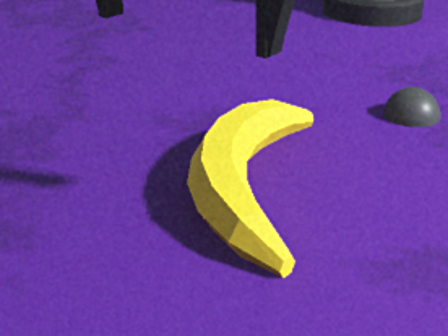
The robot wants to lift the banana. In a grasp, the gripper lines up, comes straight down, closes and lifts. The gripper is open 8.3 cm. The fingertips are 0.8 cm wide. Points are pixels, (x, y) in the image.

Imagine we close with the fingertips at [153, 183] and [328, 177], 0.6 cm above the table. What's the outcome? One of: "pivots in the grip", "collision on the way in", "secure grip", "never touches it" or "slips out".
secure grip
